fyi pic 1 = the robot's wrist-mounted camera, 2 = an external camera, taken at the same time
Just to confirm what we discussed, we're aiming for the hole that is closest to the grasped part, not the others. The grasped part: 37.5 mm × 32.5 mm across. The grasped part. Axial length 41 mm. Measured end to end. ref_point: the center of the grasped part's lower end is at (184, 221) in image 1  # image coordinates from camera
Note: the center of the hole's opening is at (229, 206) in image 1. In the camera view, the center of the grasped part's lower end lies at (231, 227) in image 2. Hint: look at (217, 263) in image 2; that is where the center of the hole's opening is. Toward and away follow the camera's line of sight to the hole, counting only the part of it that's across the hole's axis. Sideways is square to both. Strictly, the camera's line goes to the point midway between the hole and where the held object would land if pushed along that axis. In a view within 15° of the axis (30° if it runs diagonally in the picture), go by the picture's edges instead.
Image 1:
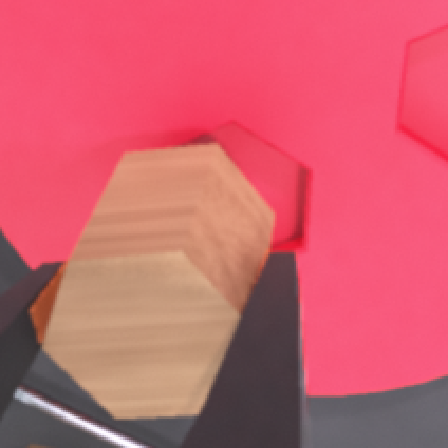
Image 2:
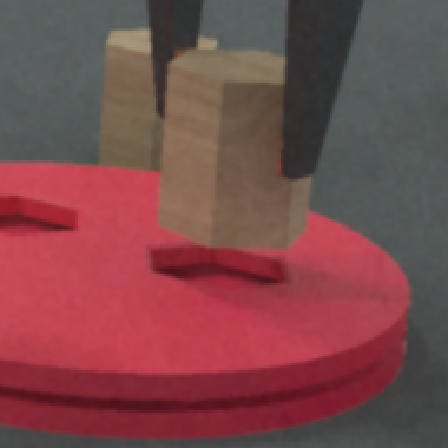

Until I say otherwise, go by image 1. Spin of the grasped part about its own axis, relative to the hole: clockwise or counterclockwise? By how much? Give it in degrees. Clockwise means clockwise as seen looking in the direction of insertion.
20° clockwise

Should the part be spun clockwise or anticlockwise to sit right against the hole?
anticlockwise

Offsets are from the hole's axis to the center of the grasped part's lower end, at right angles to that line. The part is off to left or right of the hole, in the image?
Left
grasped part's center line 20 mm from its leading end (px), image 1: (167, 273)
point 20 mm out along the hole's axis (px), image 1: (217, 253)
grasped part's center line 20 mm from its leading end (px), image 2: (238, 148)
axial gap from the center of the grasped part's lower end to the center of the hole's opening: 12.2 mm
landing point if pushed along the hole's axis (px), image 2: (228, 274)
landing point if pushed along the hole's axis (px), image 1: (193, 194)
